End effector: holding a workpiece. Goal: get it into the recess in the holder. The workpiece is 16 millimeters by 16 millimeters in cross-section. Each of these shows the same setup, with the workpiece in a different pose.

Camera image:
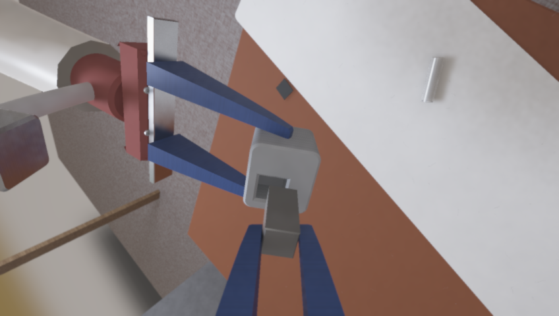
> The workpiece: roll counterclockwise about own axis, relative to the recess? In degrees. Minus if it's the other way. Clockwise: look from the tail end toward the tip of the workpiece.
0
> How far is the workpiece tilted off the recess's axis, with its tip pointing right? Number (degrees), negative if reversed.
+1
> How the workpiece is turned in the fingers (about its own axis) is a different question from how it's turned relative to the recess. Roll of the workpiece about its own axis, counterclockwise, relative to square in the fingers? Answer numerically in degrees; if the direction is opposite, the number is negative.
-10
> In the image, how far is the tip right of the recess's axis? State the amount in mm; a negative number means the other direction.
+6
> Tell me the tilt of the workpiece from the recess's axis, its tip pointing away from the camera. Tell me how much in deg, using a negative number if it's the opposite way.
+1
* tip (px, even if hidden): (280, 198)

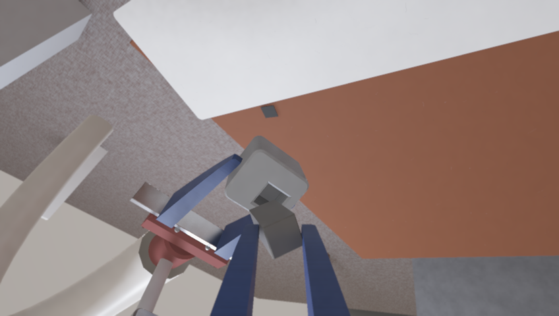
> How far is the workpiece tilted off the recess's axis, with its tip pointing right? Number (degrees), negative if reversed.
-13
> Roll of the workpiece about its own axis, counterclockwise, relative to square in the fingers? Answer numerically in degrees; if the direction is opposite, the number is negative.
+19
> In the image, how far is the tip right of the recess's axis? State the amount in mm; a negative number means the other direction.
-4
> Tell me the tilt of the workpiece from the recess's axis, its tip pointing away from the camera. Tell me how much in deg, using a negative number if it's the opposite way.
+17
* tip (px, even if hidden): (265, 217)

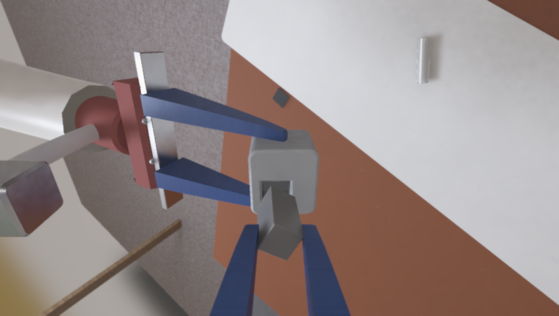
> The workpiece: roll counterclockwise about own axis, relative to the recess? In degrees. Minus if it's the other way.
-30
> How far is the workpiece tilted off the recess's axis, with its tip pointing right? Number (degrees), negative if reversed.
-2
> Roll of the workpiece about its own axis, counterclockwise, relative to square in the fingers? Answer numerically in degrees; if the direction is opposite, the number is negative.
-30
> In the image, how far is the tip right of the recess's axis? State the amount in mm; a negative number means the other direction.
0
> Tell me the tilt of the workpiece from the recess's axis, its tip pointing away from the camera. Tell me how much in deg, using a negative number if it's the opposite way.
+3
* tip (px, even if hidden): (276, 201)

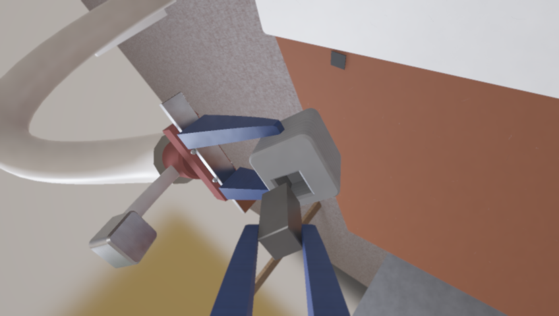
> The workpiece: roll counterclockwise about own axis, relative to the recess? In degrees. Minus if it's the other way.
0
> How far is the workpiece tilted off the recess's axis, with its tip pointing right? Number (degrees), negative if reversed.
-10
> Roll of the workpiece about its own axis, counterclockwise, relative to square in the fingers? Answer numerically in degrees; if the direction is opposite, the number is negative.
+30
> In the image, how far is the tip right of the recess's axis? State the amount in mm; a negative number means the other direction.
-5
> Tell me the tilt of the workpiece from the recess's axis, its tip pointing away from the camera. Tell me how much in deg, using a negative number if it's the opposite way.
+9
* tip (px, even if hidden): (281, 197)

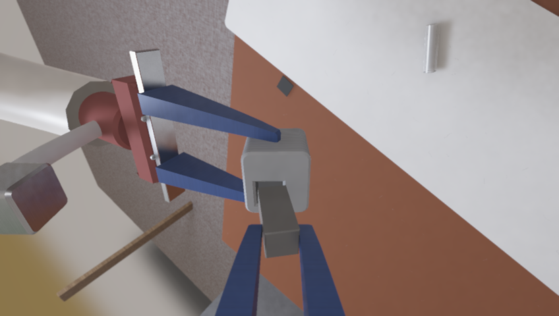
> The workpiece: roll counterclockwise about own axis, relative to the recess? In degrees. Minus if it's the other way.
-1
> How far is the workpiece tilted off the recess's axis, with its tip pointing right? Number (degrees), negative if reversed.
-9
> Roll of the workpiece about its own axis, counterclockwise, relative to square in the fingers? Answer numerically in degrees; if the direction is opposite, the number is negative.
0
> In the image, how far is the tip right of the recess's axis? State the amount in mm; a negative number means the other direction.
+2
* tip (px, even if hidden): (271, 197)

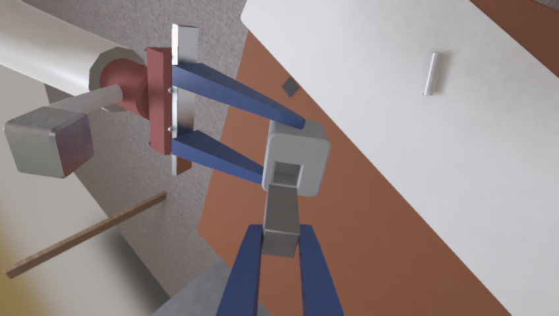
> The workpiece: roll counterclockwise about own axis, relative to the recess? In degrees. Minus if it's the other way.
-1
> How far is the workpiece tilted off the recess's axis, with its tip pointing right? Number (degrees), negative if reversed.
+1
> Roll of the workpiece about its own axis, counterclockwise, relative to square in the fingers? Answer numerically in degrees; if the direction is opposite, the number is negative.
-9
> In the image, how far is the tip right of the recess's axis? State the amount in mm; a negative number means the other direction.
-4
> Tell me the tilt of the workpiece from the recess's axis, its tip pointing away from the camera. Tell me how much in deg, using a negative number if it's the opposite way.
-1
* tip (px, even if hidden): (280, 196)

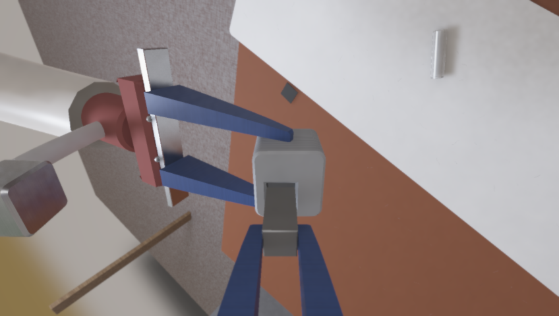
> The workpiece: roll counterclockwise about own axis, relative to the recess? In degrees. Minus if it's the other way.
0
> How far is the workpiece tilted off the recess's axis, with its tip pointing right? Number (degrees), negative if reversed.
+1
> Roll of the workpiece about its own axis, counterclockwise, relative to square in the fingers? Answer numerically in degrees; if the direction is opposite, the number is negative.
0
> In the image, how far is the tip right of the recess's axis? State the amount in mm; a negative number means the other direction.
0
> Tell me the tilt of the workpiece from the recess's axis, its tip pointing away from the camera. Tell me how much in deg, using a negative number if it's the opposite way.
0
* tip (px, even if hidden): (280, 198)
